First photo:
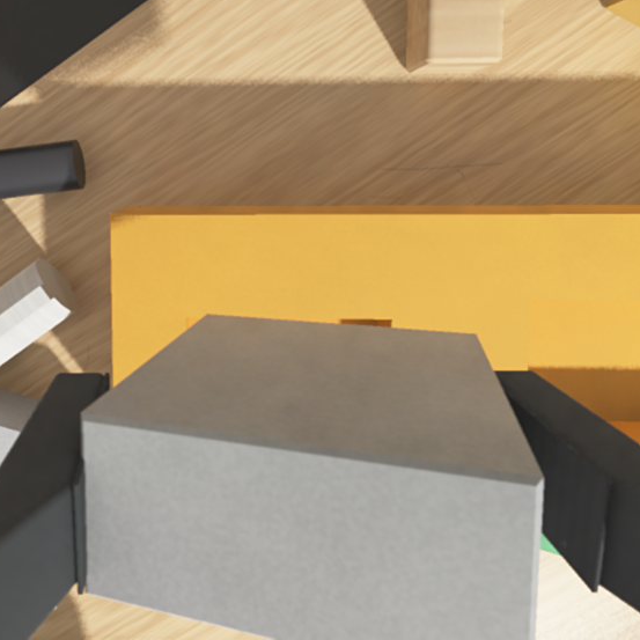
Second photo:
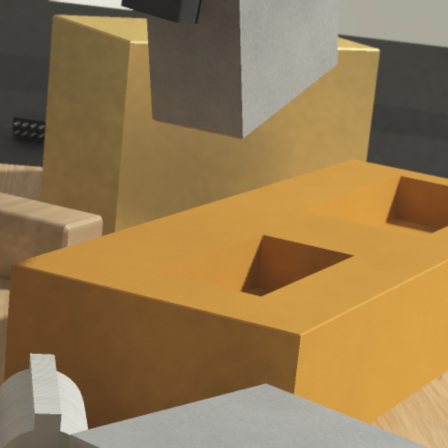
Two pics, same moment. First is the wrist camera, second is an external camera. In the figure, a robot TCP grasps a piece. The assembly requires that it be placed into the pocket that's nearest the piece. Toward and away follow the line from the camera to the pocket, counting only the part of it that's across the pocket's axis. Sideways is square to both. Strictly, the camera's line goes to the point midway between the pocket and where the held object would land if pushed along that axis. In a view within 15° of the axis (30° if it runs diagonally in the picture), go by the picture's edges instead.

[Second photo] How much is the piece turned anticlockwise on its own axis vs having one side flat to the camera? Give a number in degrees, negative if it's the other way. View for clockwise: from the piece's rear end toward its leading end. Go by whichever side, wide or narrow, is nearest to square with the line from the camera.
-29
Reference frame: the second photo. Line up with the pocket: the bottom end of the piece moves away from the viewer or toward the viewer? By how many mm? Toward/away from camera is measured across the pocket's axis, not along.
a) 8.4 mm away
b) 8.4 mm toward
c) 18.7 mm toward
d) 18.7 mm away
b
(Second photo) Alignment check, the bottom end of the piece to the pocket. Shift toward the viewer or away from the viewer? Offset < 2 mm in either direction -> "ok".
Toward
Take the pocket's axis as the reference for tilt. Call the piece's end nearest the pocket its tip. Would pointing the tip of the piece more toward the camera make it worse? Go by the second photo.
No
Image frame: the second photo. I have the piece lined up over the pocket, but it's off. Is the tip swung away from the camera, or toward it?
Away from the camera.
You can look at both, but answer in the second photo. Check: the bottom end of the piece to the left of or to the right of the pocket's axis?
Left
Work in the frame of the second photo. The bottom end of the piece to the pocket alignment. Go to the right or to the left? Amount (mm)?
Right, 7.6 mm
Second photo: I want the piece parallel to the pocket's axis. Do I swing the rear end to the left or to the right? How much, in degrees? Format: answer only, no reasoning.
Right, 6°
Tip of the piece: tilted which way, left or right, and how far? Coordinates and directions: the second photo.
6° to the right
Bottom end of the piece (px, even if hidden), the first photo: (331, 381)
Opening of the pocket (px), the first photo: (287, 368)
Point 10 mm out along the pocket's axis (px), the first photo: (291, 381)
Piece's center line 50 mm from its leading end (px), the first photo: (291, 517)
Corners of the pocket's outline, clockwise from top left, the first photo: (185, 317), (392, 319), (389, 419), (186, 415)
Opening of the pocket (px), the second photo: (262, 263)
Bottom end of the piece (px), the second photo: (248, 93)
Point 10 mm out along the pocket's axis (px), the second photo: (266, 224)
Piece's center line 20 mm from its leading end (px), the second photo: (247, 15)
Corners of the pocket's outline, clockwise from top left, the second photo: (160, 272), (263, 234), (354, 255), (261, 296)
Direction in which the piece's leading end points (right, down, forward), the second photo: [-0.03, 0.86, 0.52]
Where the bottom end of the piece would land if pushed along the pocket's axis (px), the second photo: (232, 251)
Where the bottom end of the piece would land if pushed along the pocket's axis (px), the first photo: (303, 329)
